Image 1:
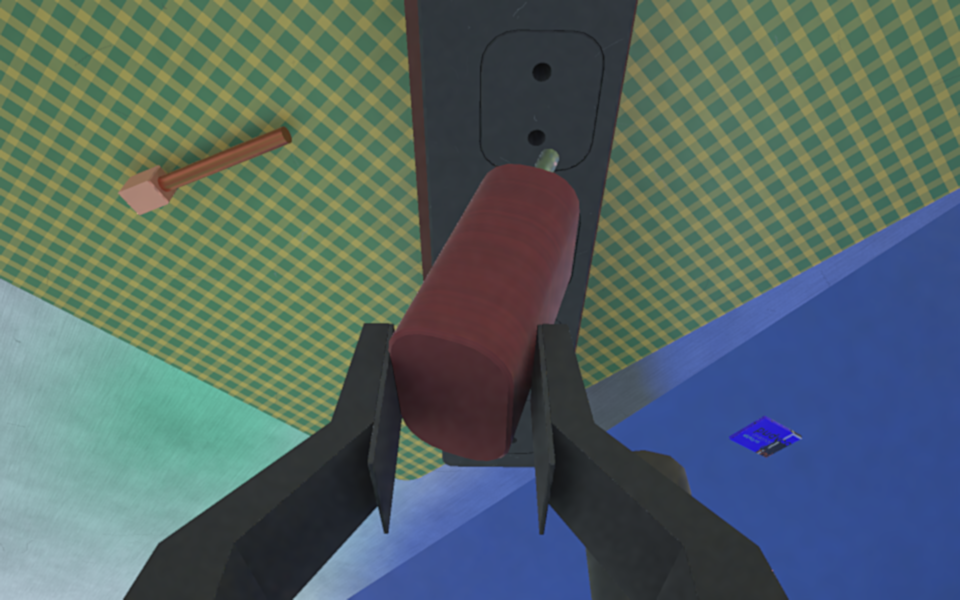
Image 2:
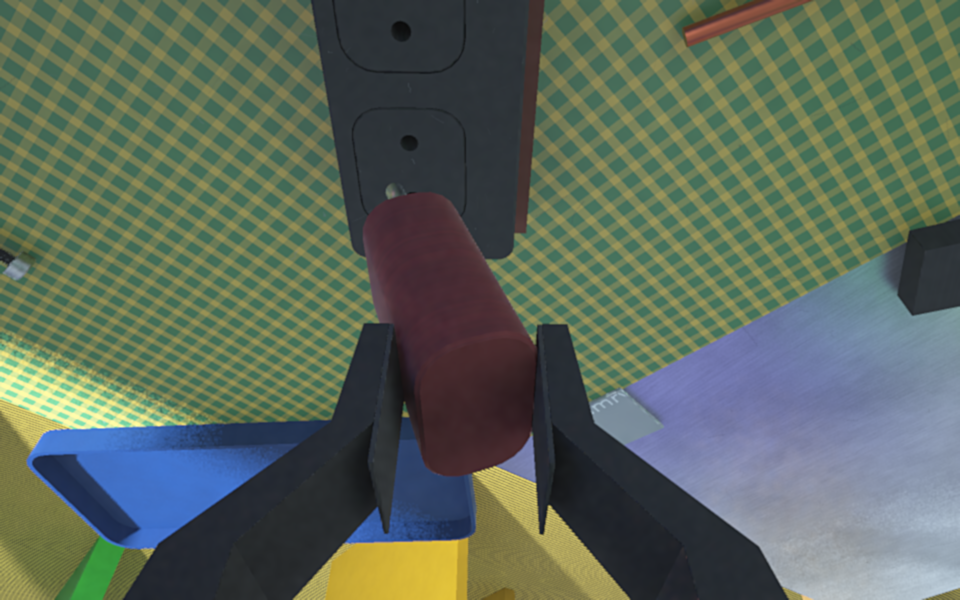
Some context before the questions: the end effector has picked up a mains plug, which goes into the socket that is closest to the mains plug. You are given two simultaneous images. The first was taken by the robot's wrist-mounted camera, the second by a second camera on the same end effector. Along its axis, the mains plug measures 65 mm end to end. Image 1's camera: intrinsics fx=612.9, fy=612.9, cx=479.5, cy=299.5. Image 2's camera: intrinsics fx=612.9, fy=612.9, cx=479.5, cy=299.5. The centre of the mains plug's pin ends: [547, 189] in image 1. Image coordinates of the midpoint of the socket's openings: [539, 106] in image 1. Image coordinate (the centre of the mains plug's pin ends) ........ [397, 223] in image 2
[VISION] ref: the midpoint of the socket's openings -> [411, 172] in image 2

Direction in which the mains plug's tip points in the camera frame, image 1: [0.33, -0.69, 0.65]
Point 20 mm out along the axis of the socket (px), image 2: [405, 211]
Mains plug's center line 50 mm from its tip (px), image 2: [455, 357]
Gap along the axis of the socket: 33 mm
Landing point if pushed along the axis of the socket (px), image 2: [409, 155]
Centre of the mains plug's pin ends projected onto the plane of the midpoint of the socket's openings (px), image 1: [538, 124]
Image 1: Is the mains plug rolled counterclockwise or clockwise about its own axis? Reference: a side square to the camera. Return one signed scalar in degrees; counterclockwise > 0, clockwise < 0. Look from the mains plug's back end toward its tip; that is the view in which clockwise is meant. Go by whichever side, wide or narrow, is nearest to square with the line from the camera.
16
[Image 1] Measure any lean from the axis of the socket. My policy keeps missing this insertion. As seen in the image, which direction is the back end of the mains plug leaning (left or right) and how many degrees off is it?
Left, 19 degrees
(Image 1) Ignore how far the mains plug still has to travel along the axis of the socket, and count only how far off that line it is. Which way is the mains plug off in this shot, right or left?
It's off to the left.
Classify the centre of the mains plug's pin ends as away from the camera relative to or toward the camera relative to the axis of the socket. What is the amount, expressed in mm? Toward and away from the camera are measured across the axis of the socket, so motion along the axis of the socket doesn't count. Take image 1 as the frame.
Away, 5 mm
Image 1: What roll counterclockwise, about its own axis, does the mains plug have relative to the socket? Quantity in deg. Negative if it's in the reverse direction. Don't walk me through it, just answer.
1
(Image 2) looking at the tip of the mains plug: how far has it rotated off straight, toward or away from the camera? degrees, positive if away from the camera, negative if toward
+8°
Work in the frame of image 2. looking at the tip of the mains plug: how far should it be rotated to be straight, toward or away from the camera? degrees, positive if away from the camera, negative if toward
-8°
